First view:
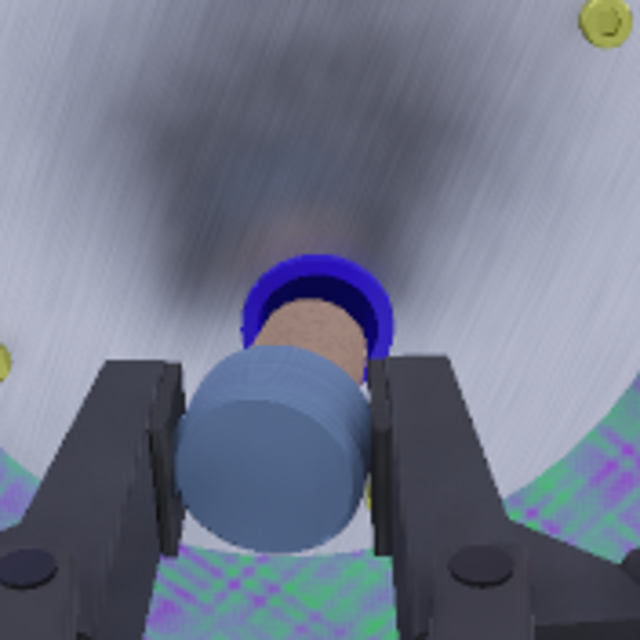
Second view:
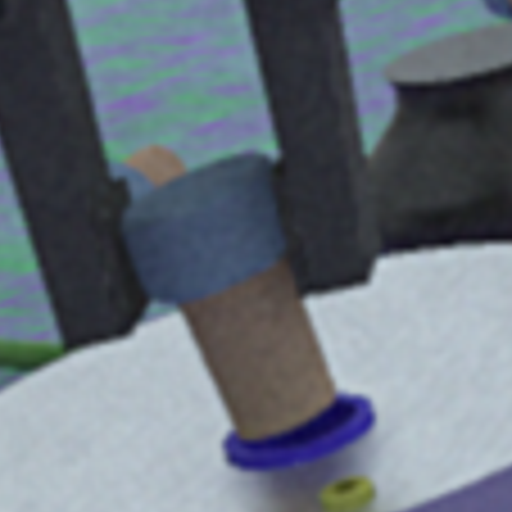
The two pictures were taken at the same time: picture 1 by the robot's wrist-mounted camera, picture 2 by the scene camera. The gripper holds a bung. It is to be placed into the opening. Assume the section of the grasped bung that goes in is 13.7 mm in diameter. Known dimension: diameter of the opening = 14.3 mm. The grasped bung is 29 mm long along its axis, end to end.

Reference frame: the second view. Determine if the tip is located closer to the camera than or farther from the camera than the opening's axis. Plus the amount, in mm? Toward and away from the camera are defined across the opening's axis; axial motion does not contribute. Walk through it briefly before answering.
The second view: tip at x=287, y=412, opening at x=297, y=424
The first view: tip at x=313, y=349, opening at x=317, y=330
Let g be the gap along the axis, d the offset away from the second view's camera, and s the offset to the right in the second view
s ≈ -0.8 mm
In the second view it looks 1.6 mm out along the axis: 0.95 g + 0.31 d = 1.6
In the first view it looks 2.1 mm out along the axis: 0.43 g - 0.88 d - 0.21 s = 2.1
Solving: g = 2.1 mm, d = -1.2 mm
=> closer, 1.2 mm
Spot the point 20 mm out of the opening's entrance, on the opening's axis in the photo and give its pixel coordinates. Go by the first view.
x=316, y=413
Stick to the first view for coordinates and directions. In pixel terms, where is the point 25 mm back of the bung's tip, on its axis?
x=271, y=458
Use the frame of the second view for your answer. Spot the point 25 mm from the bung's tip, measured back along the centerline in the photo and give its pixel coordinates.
x=205, y=215
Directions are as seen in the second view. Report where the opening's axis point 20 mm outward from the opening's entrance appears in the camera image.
x=257, y=260
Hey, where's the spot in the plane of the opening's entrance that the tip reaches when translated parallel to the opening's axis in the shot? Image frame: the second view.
x=291, y=429
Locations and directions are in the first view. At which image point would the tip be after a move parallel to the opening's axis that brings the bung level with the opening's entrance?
x=313, y=341
